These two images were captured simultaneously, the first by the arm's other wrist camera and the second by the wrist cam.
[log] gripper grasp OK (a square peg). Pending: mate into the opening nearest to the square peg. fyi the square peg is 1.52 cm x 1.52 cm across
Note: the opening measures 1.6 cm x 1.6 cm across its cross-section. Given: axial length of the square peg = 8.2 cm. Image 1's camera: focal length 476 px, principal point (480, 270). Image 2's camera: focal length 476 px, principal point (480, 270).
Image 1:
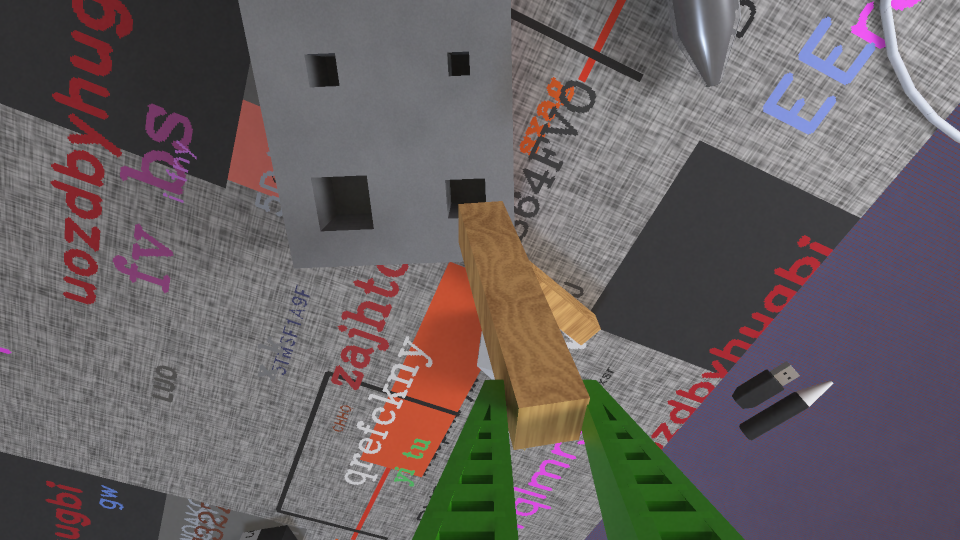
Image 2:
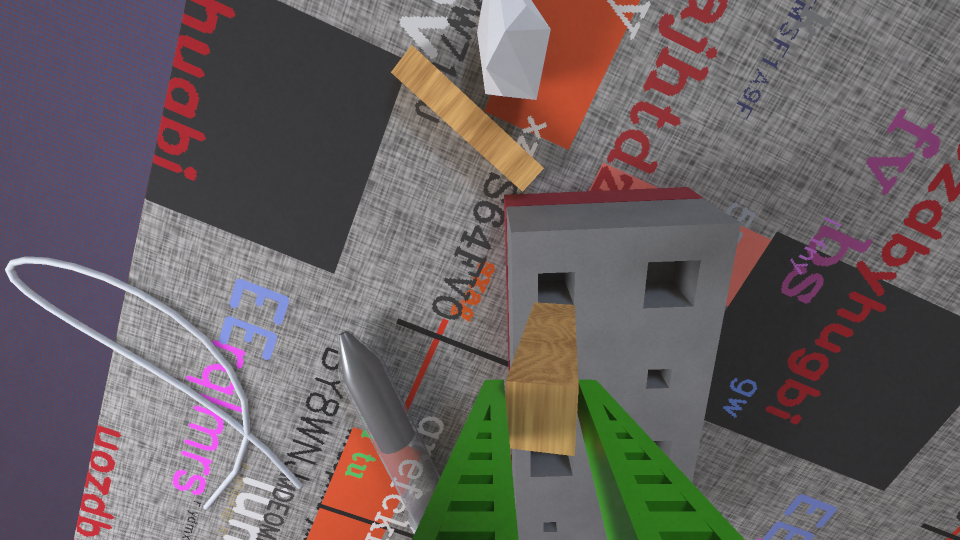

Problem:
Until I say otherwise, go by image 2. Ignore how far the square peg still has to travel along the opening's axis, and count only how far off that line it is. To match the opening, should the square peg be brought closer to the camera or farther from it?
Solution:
Farther

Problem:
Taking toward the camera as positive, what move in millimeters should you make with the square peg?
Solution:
-2.4 mm

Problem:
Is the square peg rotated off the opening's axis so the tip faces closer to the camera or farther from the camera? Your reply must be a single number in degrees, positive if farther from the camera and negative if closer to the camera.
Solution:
18

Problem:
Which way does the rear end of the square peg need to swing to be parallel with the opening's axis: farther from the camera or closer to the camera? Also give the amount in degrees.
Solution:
18° farther

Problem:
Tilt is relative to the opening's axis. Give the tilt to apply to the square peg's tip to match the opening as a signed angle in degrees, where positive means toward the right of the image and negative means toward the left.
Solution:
-5°

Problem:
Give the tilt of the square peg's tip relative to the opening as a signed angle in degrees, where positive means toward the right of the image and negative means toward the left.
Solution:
+5°

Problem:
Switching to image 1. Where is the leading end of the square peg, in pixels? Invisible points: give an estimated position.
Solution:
(480, 221)

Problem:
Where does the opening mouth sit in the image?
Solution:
(466, 198)

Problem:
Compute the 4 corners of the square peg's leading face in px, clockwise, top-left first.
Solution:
(458, 204), (502, 200), (500, 238), (458, 241)

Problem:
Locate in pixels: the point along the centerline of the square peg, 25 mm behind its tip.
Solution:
(495, 265)

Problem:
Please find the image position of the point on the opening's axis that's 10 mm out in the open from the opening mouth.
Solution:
(465, 205)

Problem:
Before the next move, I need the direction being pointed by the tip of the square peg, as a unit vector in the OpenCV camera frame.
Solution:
[-0.18, -0.61, 0.77]

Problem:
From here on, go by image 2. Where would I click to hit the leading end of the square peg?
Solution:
(553, 323)

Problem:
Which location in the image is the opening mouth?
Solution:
(556, 289)

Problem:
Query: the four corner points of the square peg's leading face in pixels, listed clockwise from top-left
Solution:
(534, 302), (574, 304), (572, 344), (532, 341)

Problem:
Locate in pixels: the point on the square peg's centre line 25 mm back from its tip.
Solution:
(550, 342)

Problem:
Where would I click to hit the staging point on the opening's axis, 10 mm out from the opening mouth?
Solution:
(559, 299)

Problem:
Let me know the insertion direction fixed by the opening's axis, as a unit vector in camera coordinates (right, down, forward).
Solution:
[0.00, -0.41, 0.91]

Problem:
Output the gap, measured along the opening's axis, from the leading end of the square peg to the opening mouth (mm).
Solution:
30.3

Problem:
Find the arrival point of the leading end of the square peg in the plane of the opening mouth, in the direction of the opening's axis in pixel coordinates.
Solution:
(543, 288)

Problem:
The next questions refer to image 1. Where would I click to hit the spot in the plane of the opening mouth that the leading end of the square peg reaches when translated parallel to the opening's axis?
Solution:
(480, 200)
